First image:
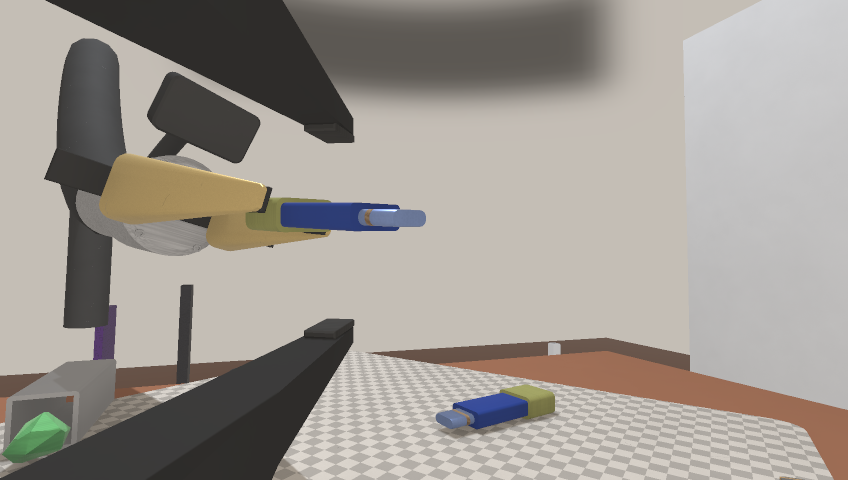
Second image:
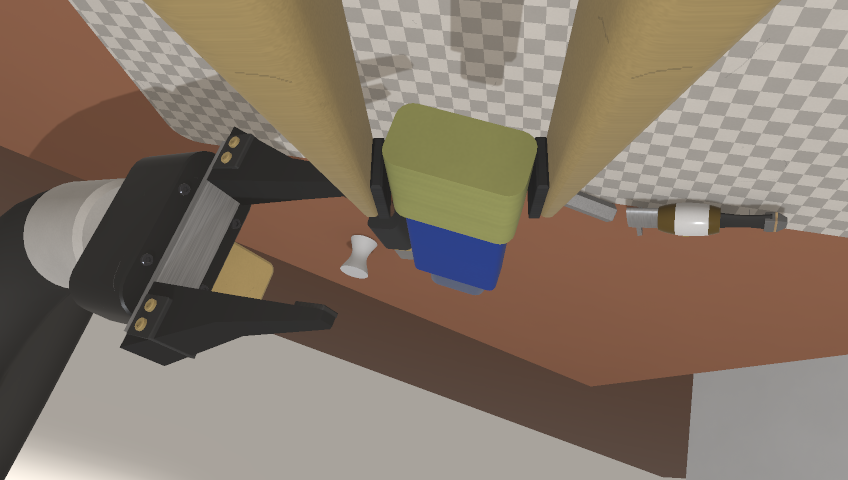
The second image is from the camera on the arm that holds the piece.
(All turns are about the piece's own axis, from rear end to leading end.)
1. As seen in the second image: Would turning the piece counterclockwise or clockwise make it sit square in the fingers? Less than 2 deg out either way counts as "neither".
counterclockwise
